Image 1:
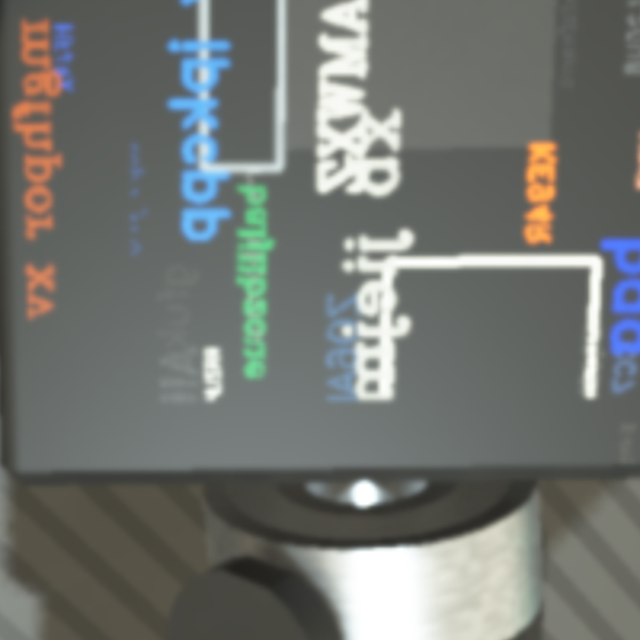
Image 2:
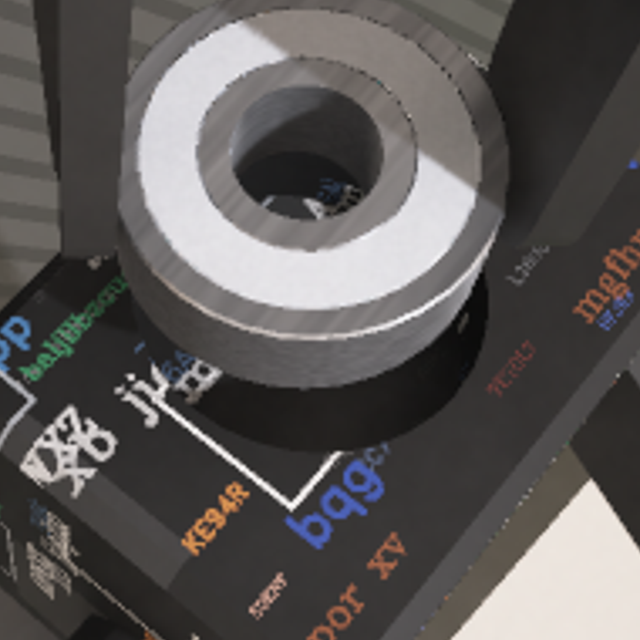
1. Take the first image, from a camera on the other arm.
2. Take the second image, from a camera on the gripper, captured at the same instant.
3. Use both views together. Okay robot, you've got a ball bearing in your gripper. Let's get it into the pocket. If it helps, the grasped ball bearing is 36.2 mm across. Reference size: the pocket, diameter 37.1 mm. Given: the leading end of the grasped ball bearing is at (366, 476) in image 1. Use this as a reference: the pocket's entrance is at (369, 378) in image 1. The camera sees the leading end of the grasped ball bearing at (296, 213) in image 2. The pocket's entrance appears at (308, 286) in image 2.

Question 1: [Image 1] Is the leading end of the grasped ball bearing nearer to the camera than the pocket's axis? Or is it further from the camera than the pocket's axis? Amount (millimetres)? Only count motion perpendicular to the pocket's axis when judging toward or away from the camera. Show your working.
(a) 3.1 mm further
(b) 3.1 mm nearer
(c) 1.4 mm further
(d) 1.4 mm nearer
Image 1: leading end at (366, 476), pocket at (369, 378)
Image 2: leading end at (296, 213), pocket at (308, 286)
Let g be the gap along the axis, d the offset away from image 1's camera, and s the offset to the right in image 1
s ≈ -0.1 mm
In image 1 it looks 10.7 mm out along the axis: 0.95 g - 0.32 d = 10.7
In image 2 it looks -3.0 mm across the axis (right is positive): -0.97 d - 0.22 s = -3.0
Solving: g = 12.3 mm, d = 3.1 mm
So: a
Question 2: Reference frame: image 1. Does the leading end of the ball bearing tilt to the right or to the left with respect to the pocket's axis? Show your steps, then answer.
Leading end at (366, 476)
10 mm back along its center line: (373, 561)
If it were straight, that would be at (364, 562)
The difference has a component of 8.6 px to the right
At about 9.17 px/mm, that's 8.6 / 9.17 = 0.9 mm
Its rear end leans asin(0.9 / 10) = 5° that way, so its leading end points to the left
So: left
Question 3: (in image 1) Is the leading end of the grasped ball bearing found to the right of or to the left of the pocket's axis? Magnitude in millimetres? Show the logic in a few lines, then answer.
Leading end at (366, 476), pocket at (369, 378)
Gap along the axis ≈ 12.3 mm
Pushed straight in, it lands at (368, 368)
Its miss has a component of 1.1 px to the left
Scale that way ≈ 9.49 px/mm
Offset = 1.1 / 9.49 = 0.1 mm
So: left, 0.1 mm
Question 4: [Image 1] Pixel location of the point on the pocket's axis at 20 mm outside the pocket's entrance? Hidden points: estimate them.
(366, 554)
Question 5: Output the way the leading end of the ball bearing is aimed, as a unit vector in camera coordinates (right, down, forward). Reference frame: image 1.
[-0.10, -0.98, -0.18]
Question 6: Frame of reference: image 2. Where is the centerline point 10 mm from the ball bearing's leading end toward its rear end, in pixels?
(303, 166)
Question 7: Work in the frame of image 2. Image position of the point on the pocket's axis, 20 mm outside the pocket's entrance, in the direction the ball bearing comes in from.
(336, 188)
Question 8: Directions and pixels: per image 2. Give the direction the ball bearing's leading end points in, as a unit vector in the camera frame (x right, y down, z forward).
[0.09, 0.40, 0.91]
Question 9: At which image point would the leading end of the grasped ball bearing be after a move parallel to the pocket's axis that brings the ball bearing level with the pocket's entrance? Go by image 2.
(281, 271)
